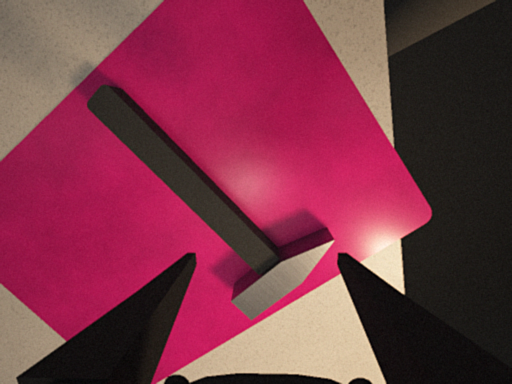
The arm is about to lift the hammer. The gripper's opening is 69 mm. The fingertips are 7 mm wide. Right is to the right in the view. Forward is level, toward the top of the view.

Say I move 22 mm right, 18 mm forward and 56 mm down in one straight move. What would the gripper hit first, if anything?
Nothing

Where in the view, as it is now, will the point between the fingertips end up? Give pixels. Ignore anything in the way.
(298, 191)

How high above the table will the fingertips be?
55 mm
